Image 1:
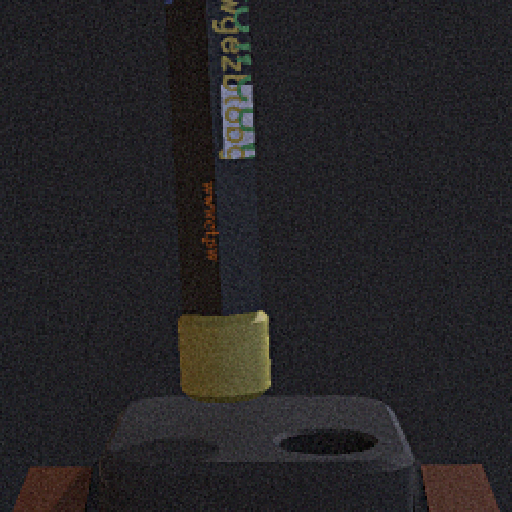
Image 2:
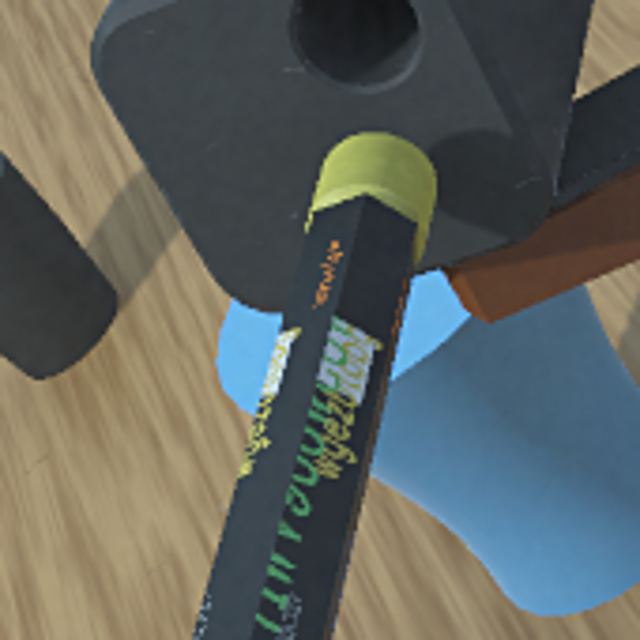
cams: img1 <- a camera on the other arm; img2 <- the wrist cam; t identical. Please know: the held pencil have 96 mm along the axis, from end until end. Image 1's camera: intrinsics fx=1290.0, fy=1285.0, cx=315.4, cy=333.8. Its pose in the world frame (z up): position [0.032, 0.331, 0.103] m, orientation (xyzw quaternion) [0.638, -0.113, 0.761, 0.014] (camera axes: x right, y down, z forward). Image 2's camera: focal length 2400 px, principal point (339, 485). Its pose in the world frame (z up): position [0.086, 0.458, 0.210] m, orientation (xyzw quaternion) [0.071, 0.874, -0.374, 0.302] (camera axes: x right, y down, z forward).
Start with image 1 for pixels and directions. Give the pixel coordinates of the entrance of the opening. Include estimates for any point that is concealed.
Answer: (326, 440)
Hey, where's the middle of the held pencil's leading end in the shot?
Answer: (226, 395)
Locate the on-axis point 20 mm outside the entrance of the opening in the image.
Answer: (327, 259)
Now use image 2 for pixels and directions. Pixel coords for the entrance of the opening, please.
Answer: (356, 32)
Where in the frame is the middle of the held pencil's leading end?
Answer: (381, 175)
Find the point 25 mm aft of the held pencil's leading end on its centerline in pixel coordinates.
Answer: (334, 358)
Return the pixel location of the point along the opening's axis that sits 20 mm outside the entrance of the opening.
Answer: (311, 158)
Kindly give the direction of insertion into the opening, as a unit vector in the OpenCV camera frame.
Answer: [0.18, -0.62, 0.76]
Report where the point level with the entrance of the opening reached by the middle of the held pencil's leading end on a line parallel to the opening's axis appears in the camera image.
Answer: (389, 147)
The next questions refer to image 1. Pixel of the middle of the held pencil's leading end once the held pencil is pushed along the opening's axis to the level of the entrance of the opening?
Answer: (227, 436)
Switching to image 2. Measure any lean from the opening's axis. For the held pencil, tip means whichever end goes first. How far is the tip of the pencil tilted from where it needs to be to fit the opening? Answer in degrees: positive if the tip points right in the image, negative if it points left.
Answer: -2°
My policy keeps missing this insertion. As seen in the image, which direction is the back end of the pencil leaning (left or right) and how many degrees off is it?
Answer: Right, 2 degrees
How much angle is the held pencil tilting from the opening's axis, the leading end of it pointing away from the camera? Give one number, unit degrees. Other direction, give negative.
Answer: -2
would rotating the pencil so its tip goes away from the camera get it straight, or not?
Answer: yes
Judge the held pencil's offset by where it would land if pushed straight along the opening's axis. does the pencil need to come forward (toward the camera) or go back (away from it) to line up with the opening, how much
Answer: forward, 9 mm
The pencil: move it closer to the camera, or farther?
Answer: Closer
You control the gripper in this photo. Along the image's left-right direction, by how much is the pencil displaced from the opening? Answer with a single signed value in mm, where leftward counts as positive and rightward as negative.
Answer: -6 mm
